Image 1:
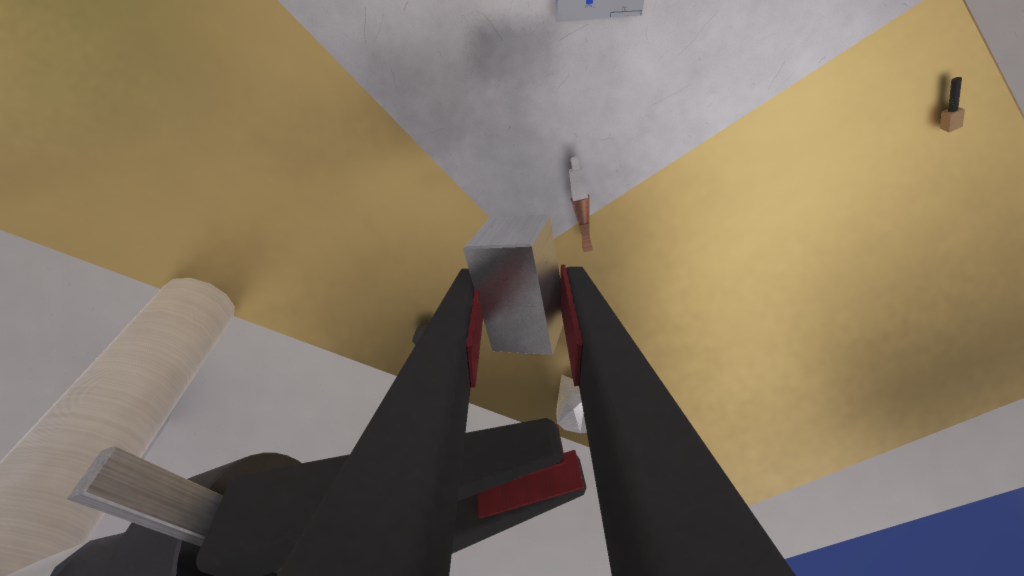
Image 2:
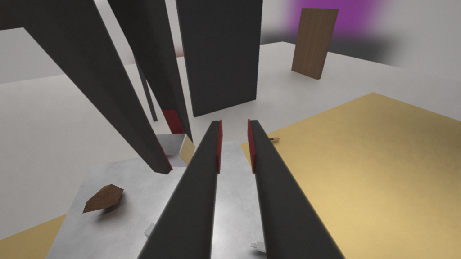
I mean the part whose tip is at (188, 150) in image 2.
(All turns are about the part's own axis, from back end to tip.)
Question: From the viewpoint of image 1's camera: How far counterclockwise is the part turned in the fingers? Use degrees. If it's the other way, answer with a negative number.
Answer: -18
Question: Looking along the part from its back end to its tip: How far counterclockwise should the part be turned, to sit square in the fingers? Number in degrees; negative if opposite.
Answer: 18
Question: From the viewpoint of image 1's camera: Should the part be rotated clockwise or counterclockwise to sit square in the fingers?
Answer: counterclockwise
